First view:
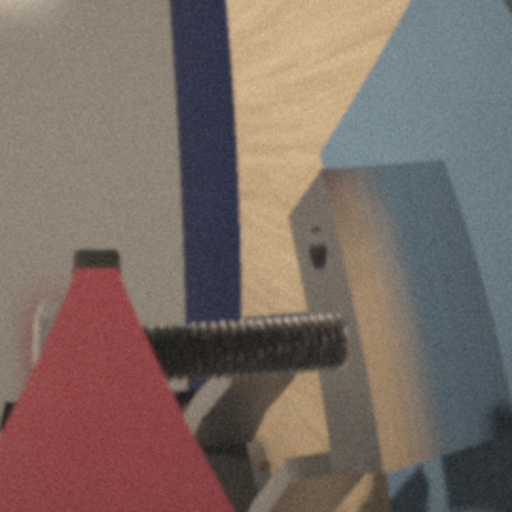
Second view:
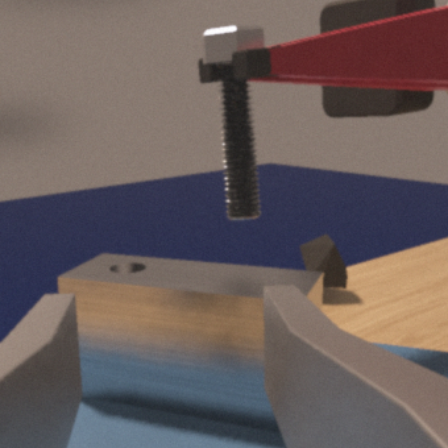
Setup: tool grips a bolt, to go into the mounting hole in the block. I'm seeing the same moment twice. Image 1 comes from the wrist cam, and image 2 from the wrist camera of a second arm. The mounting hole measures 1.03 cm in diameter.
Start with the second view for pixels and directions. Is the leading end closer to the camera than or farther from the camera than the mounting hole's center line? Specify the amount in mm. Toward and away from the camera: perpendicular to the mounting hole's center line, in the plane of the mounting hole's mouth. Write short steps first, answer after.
The second view: leading end at (243, 216), mounting hole at (128, 267)
The first view: leading end at (339, 341), mounting hole at (317, 248)
Let g be the gap along the axis, d the offset away from the second view's camera, and s the offset to the right in the second view
s ≈ 33.0 mm
In the second view it looks 13.1 mm out along the axis: 0.96 g + 0.28 d - 0.03 s = 13.1
In the first view it looks 16.4 mm across the axis (down is positive): -0.66 d + 0.75 s = 16.4
Solving: g = 11.0 mm, d = 12.7 mm
Answer: farther, 12.7 mm

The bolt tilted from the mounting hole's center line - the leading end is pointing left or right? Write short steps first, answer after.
Leading end at (243, 216)
50 mm back along its center line: (231, 32)
If it were straight, that would be at (244, 31)
The difference has a component of 12.3 px left
At about 3.76 px/mm, that's 12.3 / 3.76 = 3.3 mm
Its tail end leans asin(3.3 / 50) = 4° that way, so its leading end points right
Answer: right

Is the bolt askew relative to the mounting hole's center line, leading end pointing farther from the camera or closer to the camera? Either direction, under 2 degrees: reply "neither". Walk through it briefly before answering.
If it were straight, the bolt would be seen about 78° from end-on
It's seen about 79° from end-on
Its tail end leans 79 - 78 = 1° farther from the camera, so its leading end points closer to the camera
Answer: neither
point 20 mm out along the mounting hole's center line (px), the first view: (234, 257)
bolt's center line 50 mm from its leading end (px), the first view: (42, 353)
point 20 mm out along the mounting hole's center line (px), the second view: (124, 196)
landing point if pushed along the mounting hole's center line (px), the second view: (243, 252)
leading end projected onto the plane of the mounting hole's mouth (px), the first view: (392, 331)
